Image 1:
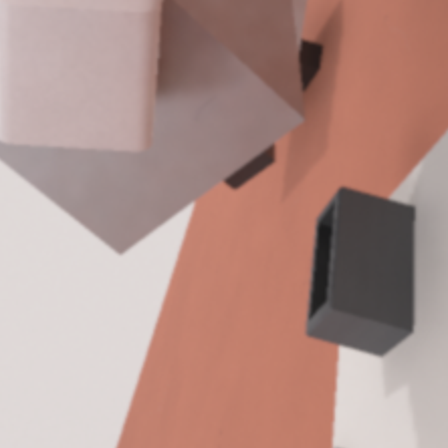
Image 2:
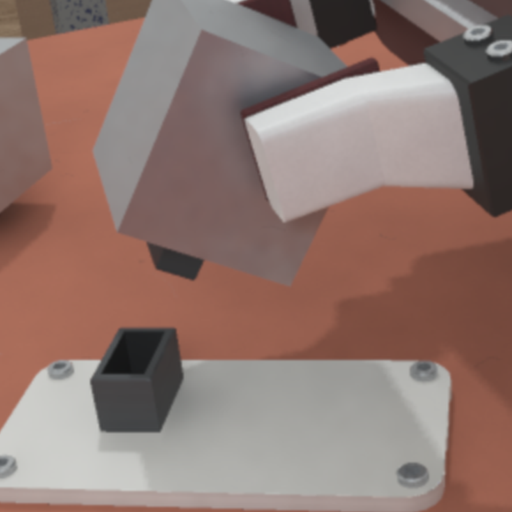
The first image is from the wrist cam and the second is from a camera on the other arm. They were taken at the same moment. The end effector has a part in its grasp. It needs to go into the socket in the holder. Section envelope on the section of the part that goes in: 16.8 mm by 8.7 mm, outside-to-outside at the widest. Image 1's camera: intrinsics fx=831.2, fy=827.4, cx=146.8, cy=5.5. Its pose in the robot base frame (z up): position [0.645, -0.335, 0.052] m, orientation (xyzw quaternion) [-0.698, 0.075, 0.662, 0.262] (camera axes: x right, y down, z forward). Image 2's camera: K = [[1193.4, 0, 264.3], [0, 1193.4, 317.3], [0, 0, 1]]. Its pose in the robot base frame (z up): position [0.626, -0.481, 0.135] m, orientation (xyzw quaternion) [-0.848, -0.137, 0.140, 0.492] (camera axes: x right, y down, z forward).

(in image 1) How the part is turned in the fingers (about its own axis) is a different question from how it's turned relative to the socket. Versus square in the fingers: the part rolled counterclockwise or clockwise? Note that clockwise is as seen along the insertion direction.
clockwise

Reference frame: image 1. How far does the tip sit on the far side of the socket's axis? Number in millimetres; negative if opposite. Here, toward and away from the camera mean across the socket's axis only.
1

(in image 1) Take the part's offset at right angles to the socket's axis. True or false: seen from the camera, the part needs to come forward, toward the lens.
True

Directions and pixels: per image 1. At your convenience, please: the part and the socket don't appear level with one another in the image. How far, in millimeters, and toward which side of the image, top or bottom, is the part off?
Toward the top, 15 mm

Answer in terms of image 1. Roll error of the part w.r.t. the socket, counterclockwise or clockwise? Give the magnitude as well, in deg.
23° counterclockwise

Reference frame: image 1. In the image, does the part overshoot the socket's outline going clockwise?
No.

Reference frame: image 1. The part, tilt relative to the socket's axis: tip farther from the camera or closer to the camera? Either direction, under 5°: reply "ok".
farther

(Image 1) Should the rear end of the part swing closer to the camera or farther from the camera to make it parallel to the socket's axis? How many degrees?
21° farther
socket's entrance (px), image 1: (322, 259)
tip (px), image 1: (255, 145)
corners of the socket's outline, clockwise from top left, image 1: (335, 199), (327, 301), (308, 320), (317, 222)
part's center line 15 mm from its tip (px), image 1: (191, 89)
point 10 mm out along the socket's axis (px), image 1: (261, 242)
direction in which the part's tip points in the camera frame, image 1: [0.72, 0.65, 0.24]
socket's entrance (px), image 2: (133, 351)
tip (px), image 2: (168, 258)
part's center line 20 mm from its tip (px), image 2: (205, 172)
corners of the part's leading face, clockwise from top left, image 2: (144, 236), (180, 247), (193, 280), (155, 269)
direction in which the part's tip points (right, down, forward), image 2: [-0.41, 0.84, 0.36]
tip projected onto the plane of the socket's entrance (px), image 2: (177, 319)
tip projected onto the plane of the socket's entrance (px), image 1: (340, 169)

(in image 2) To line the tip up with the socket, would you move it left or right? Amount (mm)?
10 mm left

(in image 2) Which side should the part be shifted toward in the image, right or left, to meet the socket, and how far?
Left, 10 mm
